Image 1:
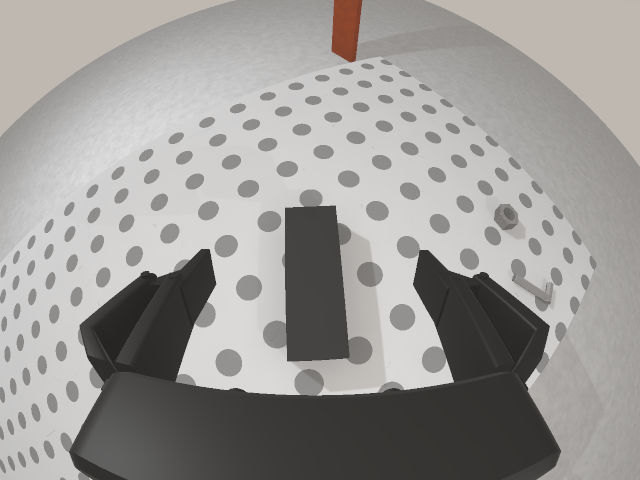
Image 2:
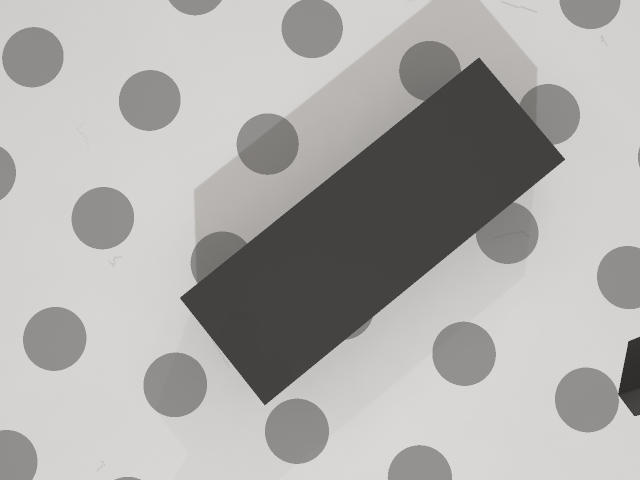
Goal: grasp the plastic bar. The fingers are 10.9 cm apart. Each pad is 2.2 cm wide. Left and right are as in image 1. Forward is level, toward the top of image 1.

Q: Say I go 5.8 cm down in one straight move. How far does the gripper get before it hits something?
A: All the way
